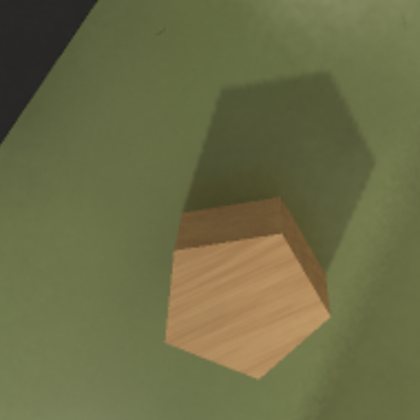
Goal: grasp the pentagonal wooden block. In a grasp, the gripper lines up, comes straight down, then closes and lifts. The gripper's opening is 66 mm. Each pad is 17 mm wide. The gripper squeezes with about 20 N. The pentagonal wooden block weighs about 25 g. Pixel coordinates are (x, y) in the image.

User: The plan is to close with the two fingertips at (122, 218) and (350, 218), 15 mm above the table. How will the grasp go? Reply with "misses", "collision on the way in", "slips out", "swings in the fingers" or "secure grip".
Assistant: secure grip
